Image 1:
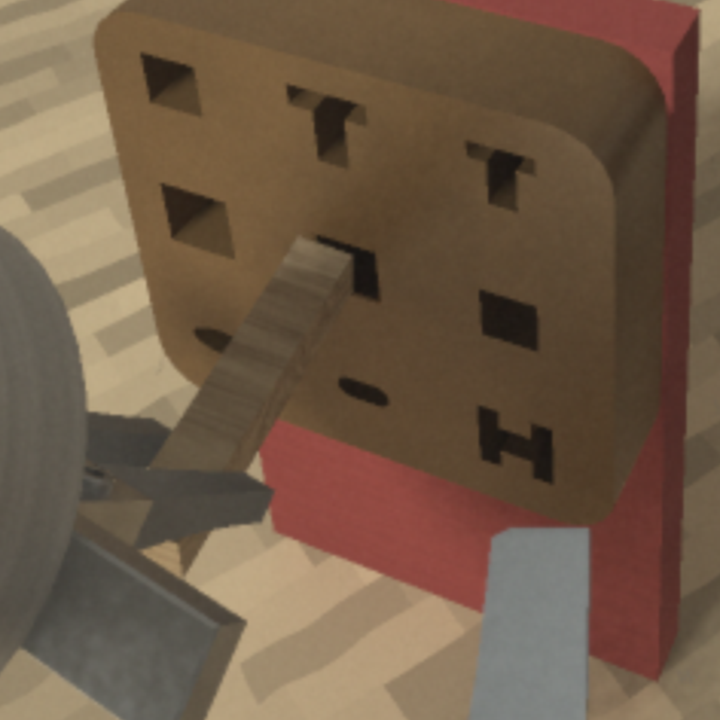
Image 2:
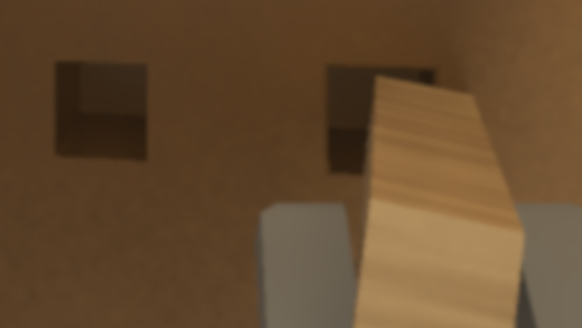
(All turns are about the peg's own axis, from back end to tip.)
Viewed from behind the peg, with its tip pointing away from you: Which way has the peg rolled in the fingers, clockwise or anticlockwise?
clockwise
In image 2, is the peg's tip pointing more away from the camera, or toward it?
away
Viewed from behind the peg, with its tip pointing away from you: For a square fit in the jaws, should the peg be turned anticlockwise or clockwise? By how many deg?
anticlockwise, 9°
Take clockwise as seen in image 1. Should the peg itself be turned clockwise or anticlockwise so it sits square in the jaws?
anticlockwise
